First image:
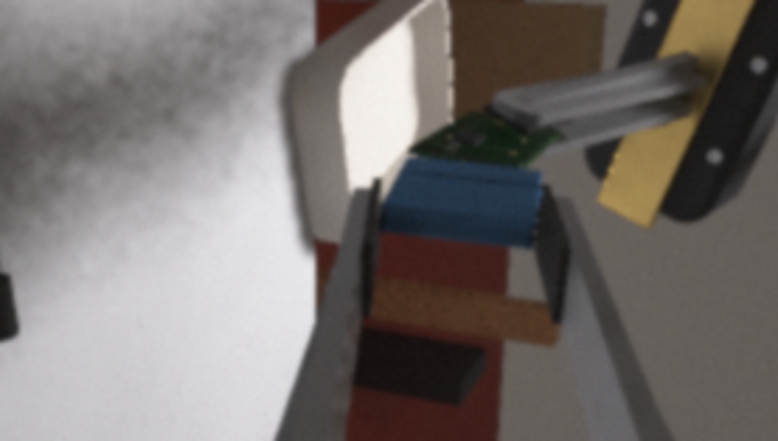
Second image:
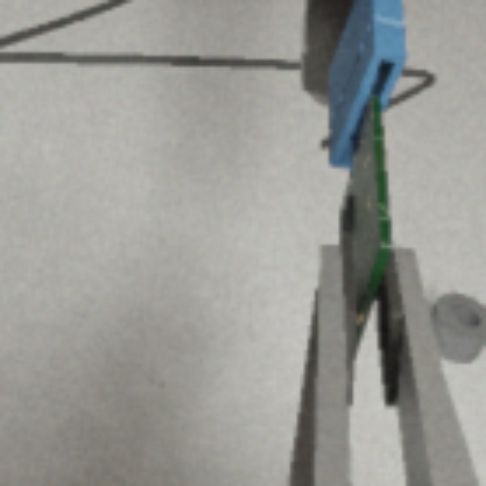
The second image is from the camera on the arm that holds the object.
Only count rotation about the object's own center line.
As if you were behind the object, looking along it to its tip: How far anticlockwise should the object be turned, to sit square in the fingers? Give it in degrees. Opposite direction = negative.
+11
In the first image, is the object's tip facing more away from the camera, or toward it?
toward
